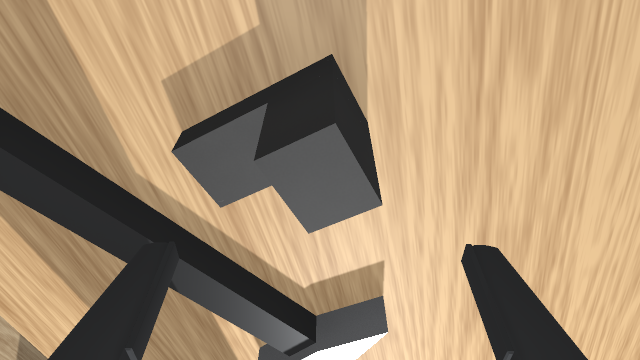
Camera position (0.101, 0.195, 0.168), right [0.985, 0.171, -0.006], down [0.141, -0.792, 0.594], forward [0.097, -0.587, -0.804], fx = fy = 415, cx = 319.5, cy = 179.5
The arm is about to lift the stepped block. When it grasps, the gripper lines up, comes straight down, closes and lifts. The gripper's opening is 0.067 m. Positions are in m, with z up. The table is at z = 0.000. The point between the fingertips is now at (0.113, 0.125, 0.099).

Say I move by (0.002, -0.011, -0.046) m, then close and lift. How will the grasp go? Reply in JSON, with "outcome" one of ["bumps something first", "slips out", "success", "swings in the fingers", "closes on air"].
{"outcome": "success"}
